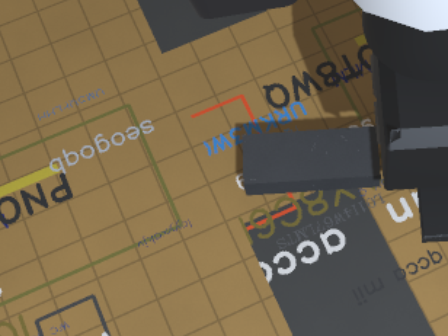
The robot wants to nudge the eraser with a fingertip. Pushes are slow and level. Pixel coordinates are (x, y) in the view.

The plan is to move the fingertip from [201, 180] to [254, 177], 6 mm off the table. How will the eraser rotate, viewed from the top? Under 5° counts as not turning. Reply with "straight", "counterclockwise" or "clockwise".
straight
